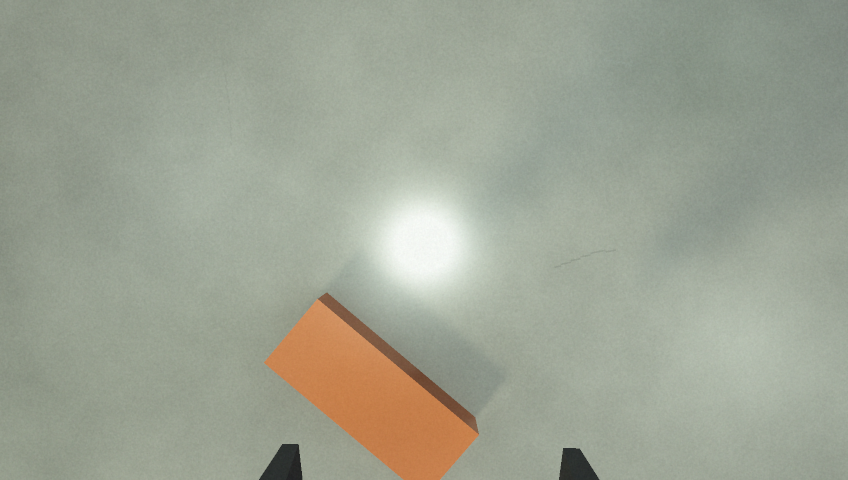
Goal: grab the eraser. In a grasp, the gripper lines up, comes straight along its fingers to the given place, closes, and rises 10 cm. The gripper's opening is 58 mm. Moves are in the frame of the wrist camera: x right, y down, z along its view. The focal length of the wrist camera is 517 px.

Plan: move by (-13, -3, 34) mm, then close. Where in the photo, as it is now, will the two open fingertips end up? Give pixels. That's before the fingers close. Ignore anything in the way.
(285, 403) and (485, 405)

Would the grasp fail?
No.
